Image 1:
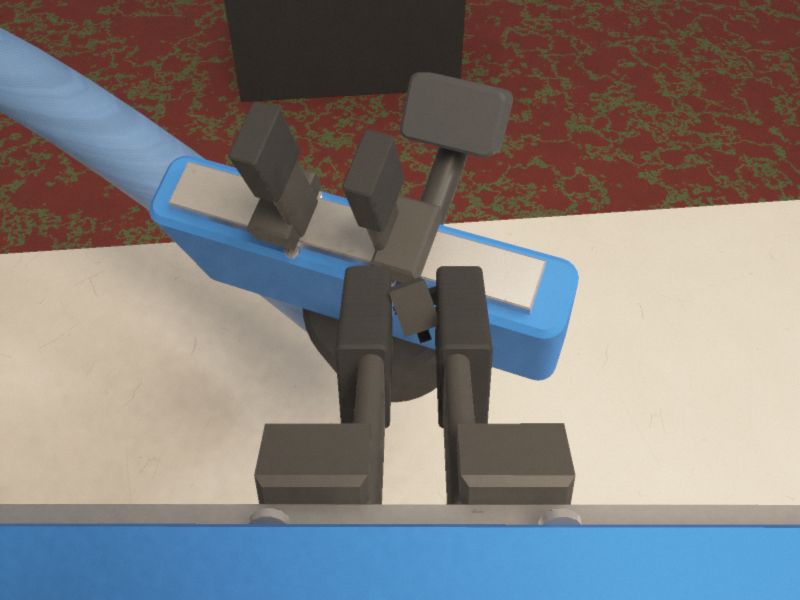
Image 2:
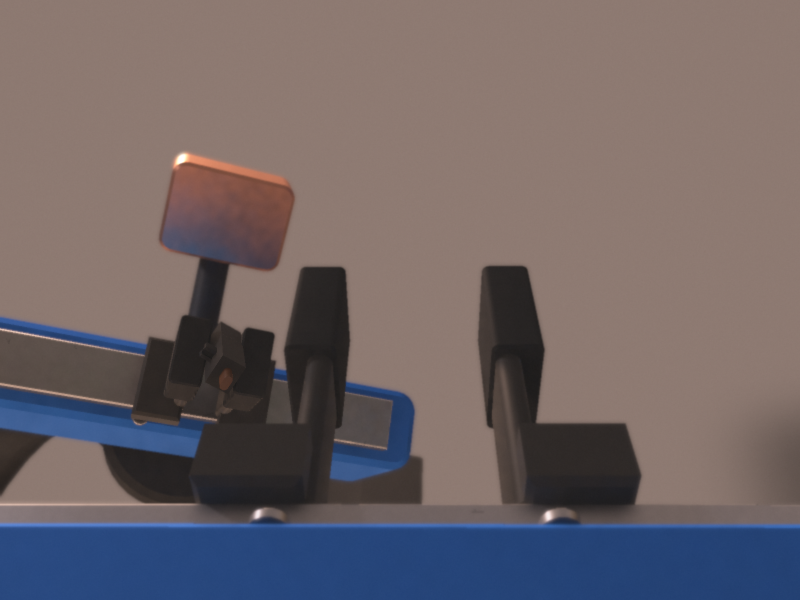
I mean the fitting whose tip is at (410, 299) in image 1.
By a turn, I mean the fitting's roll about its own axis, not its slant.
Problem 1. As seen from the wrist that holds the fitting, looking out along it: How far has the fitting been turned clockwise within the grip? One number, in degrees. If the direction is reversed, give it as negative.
-19
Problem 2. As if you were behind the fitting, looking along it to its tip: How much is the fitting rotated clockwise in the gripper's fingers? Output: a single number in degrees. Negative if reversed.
-19
